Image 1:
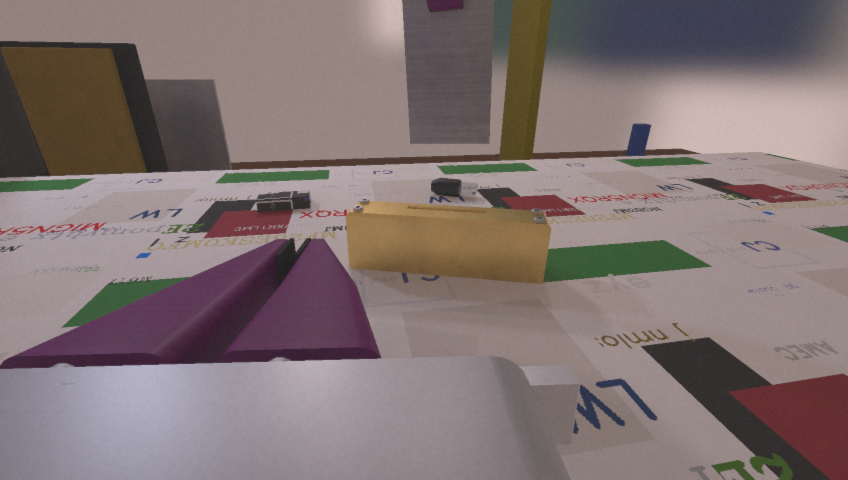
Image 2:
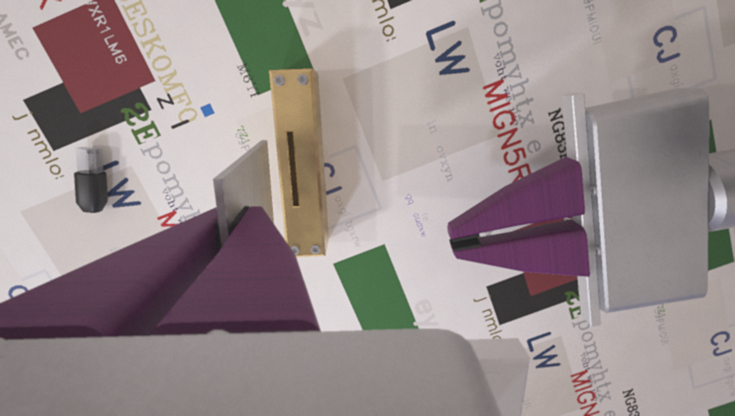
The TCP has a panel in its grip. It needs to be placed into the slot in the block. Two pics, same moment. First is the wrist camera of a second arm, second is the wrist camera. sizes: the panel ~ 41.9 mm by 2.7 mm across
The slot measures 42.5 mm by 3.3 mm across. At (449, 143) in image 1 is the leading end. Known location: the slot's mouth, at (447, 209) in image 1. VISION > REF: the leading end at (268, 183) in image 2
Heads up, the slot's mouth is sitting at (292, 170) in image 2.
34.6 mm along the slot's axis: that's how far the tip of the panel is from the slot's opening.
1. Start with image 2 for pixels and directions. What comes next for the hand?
Swing the panel's tail end 3° left and 2° up in the image, pivoting on its leading end. Shift the panel 6.8 mm right and 0.9 mm up in the image. Then guide it straight in.
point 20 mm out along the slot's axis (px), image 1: (448, 173)
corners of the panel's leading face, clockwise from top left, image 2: (261, 139), (267, 139), (274, 224), (268, 224)
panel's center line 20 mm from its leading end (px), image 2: (261, 194)
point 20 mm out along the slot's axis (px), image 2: (287, 176)
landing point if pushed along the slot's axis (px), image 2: (280, 171)
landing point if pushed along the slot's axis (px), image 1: (447, 205)
